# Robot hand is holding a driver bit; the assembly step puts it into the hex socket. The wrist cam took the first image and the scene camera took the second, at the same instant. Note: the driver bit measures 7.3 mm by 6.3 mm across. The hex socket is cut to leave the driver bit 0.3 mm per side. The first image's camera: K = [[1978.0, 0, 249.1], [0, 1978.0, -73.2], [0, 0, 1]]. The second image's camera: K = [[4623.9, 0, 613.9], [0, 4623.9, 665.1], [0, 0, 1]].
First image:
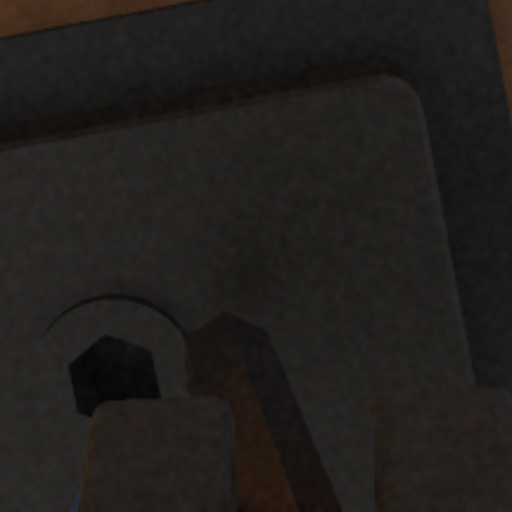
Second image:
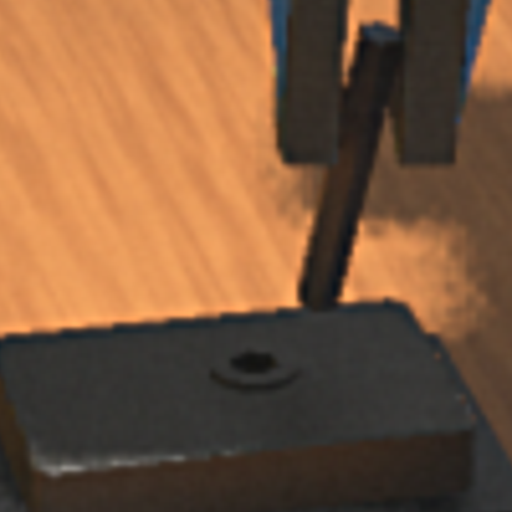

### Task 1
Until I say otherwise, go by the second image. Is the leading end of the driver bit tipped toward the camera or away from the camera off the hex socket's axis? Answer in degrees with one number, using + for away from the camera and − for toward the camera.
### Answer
5
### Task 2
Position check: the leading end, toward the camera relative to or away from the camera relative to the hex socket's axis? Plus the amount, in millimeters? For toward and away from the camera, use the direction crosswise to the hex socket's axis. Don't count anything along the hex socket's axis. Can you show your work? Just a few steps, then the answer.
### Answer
The second image: leading end at x=316, y=301, hex socket at x=254, y=362
The first image: leading end at x=225, y=354, hex socket at x=114, y=381
Let g be the gap along the axis, d the offset away from the second image's camera, and s the offset to the right in the second image
s ≈ 9.2 mm
In the second image it looks 9.1 mm out along the axis: 0.89 g + 0.45 d = 9.1
In the first image it looks -4.8 mm out along the axis: 0.32 g - 0.9 d - 0.3 s = -4.8
Solving: g = 7.7 mm, d = 5.0 mm
So: Away, 5.0 mm
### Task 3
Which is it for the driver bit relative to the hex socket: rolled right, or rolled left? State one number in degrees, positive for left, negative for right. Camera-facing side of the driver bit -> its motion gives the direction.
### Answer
9
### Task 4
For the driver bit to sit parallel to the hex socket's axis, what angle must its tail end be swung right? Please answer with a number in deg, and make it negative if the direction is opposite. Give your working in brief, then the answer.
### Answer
Leading end at x=316, y=301
30 mm back along its center line: x=358, y=128
If it were straight, that would be at x=317, y=116
The difference has a component of 40.4 px right
At about 6.9 px/mm, that's 40.4 / 6.9 = 5.9 mm
Its tail end leans asin(5.9 / 30) = 11° that way, so its leading end points left
So: -11
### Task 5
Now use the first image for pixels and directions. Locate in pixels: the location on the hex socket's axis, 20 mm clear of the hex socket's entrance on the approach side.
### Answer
x=81, y=469
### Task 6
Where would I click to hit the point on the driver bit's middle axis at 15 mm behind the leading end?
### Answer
x=255, y=438
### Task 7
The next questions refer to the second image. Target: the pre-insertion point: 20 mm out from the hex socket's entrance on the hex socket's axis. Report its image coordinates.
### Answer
x=254, y=240
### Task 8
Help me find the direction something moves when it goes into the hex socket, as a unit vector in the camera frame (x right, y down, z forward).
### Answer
[-0.04, 0.86, 0.51]
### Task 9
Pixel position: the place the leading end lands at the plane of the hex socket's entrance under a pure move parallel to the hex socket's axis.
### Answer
x=316, y=348
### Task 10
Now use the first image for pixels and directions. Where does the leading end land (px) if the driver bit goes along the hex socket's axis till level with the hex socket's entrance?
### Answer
x=231, y=326
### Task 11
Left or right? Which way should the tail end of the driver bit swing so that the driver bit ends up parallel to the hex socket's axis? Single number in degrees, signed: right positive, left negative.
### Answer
-12
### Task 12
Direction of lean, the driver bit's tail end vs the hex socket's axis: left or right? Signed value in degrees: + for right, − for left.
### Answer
12
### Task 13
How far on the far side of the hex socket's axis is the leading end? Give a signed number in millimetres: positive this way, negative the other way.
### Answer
-7.1
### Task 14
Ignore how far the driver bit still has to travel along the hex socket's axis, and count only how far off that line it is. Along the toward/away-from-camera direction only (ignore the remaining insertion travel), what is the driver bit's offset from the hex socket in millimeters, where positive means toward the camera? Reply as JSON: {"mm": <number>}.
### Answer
{"mm": 7.1}
